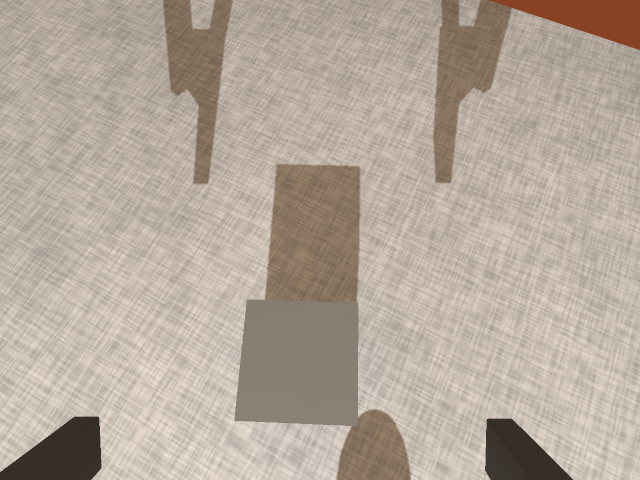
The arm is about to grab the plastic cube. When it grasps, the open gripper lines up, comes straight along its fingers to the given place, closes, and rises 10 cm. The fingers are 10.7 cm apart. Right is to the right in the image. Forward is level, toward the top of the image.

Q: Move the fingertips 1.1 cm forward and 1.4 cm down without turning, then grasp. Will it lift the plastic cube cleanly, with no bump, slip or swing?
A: No.
